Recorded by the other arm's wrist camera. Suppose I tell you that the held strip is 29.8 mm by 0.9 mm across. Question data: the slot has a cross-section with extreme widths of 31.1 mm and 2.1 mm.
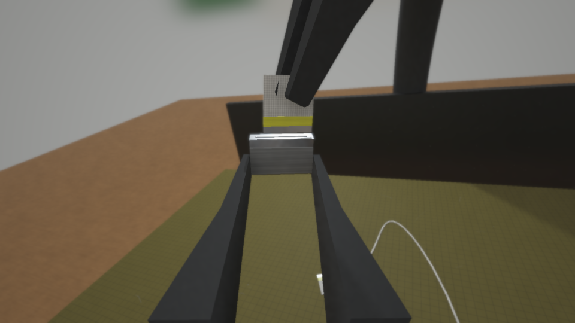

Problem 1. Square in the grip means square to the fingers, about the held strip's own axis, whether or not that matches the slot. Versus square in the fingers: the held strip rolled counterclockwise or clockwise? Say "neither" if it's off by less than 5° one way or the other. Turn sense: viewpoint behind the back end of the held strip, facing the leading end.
Clockwise
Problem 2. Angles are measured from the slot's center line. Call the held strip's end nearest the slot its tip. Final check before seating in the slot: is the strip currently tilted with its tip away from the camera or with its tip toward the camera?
It is tilted with its tip 3.4° toward the camera.
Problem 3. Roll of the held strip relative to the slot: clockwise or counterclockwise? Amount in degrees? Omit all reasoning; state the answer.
Counterclockwise, 8.6°
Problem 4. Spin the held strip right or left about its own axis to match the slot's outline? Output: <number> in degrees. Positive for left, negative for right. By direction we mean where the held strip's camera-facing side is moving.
8.6
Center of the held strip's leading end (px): (287, 132)
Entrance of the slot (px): (281, 136)
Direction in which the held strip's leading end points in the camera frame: [-0.03, 0.93, 0.36]
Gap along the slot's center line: 3 mm
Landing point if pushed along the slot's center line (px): (287, 136)
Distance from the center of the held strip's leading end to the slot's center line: 4 mm
